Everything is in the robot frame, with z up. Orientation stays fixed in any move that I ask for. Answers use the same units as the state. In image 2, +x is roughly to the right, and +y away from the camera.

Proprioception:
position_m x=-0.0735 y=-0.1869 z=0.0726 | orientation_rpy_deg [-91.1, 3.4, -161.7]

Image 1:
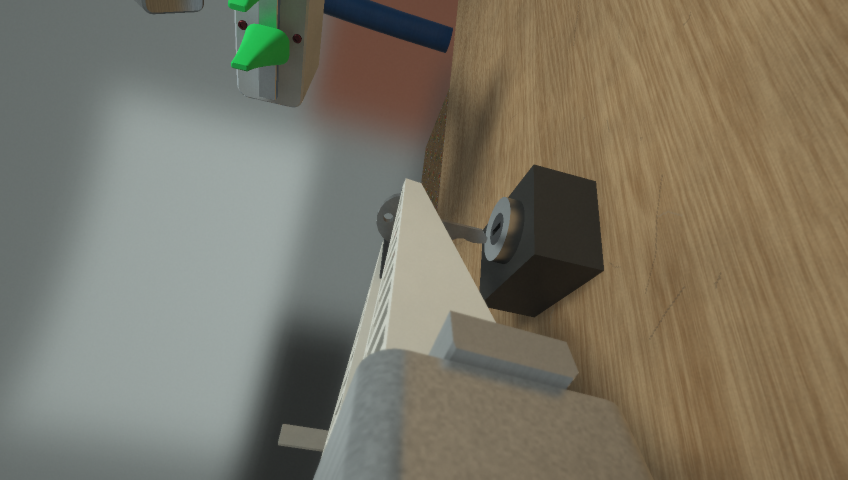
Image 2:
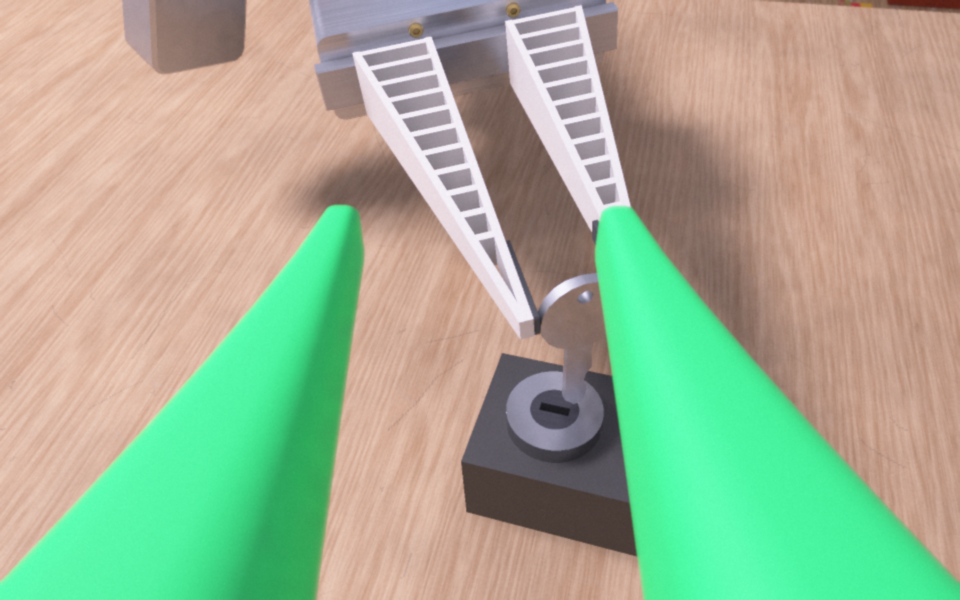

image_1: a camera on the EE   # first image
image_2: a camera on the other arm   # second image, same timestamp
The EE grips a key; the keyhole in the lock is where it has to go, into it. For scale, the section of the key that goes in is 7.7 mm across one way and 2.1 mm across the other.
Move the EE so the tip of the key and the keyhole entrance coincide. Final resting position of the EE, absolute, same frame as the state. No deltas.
x=-0.0793 y=-0.1887 z=0.0703

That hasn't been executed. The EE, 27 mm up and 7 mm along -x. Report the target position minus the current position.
x=-0.0070 y=0.0000 z=0.0270
